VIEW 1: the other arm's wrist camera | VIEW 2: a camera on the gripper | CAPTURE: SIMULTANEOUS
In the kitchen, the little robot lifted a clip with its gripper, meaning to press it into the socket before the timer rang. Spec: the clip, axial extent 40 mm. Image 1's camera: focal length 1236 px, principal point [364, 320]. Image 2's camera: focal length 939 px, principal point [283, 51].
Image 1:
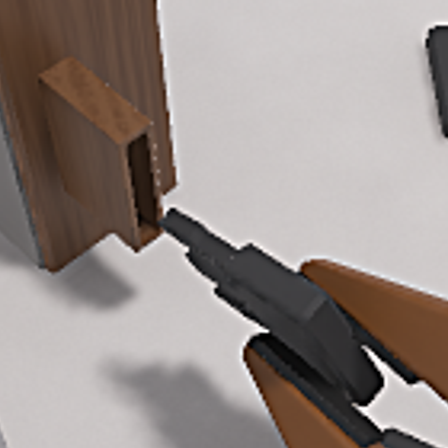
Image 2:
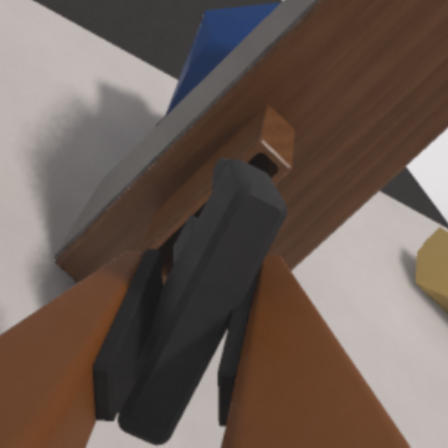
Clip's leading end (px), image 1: [196, 254]
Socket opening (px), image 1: [144, 191]
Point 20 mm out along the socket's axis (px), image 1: [214, 251]
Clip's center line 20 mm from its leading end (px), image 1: [269, 303]
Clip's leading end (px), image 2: [192, 235]
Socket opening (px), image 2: [212, 215]
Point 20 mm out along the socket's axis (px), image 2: [198, 263]
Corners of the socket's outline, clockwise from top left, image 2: [144, 260], [260, 149], [281, 169], [164, 278]
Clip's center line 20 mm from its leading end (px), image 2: [197, 271]
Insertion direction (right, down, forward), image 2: [0.04, -0.22, 0.97]
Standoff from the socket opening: 19.8 mm
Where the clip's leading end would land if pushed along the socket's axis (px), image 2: [206, 191]
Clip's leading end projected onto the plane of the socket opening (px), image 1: [126, 193]
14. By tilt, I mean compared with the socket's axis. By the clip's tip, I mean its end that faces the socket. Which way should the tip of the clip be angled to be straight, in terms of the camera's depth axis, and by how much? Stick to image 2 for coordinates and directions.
Toward the camera, 12°
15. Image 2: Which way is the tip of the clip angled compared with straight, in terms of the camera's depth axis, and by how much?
Away from the camera, 12°
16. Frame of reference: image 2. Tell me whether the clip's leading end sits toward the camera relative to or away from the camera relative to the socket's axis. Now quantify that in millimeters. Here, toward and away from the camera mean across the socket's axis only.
4.4 mm toward
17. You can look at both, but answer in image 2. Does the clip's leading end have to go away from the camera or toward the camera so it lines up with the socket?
Away
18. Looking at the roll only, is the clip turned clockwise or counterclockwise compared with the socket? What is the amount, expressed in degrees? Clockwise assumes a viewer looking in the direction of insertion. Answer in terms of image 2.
16° counterclockwise
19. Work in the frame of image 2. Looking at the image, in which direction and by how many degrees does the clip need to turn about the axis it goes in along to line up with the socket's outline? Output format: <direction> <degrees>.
clockwise 16
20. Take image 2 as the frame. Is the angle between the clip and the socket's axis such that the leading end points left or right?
Left
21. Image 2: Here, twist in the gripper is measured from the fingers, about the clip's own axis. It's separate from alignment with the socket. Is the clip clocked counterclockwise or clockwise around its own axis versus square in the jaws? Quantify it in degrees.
27° clockwise
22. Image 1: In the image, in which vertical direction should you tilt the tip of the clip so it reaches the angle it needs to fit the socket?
Up
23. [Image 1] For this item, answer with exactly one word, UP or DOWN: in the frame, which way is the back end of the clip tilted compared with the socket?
UP
